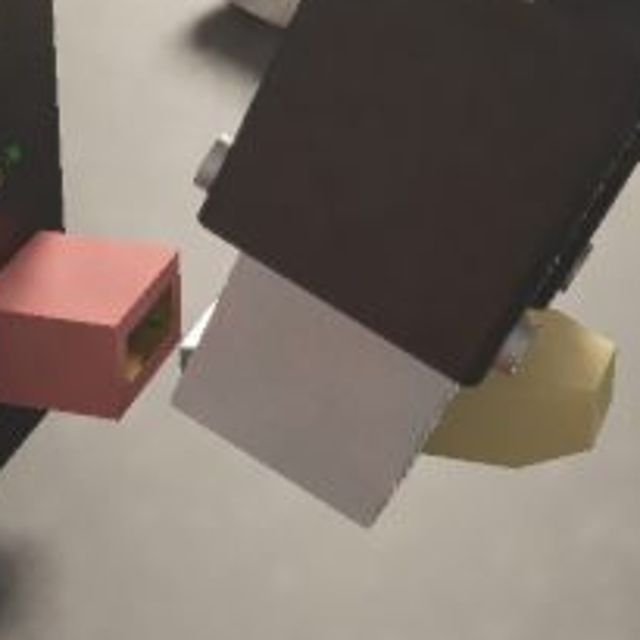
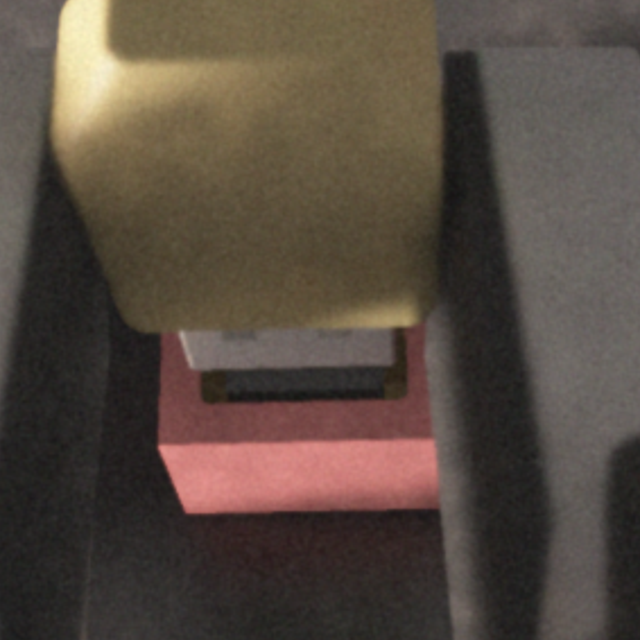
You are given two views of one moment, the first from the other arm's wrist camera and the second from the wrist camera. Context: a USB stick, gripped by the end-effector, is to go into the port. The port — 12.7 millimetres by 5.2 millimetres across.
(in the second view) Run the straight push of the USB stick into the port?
Yes. It's lined up and straight, so push it straight in.
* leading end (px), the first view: (200, 338)
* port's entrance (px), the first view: (150, 332)
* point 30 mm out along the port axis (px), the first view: (457, 376)
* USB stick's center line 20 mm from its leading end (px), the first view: (405, 368)
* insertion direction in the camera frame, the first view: [-0.92, -0.13, 0.36]
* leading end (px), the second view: (293, 331)
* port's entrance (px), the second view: (303, 360)
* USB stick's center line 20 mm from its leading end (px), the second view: (267, 186)
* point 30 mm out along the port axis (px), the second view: (266, 143)
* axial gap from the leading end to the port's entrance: 5 mm
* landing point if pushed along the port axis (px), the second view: (298, 360)
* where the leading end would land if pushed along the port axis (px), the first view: (151, 331)

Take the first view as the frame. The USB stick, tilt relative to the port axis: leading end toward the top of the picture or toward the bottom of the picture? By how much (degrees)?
0 degrees
